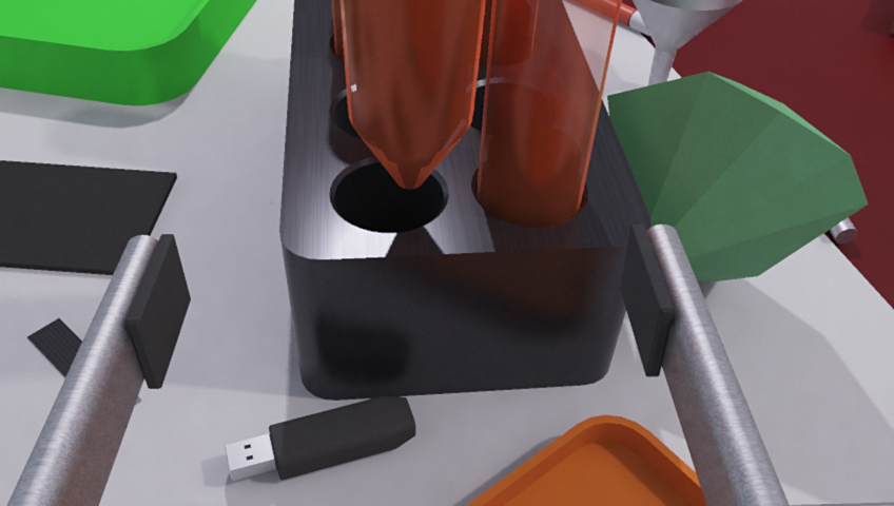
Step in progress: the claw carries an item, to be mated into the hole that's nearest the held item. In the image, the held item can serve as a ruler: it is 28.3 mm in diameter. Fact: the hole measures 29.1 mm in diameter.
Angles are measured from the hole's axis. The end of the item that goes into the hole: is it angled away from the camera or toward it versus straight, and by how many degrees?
Away from the camera, 12°

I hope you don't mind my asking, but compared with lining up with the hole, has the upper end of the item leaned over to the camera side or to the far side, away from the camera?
Camera side

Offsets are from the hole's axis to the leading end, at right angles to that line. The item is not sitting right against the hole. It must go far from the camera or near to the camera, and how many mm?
Far from the camera, by 6 mm.

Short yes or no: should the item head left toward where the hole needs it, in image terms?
Yes

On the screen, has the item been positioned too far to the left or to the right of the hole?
It has been positioned too far to the right.

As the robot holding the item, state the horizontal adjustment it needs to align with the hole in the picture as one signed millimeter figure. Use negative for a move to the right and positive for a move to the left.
+5 mm
